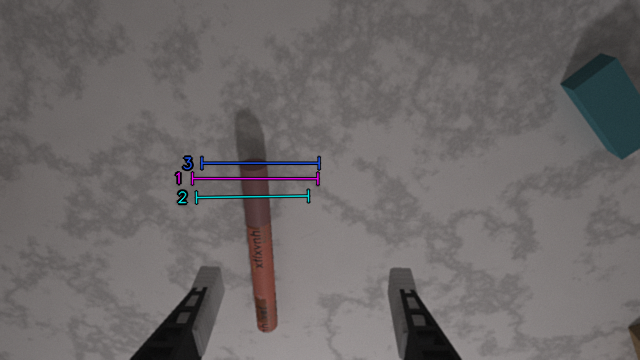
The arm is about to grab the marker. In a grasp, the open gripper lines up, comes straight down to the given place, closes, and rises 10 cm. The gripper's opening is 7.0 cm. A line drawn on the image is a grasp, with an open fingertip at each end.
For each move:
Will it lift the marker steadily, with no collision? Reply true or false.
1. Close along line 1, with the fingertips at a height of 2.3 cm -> false
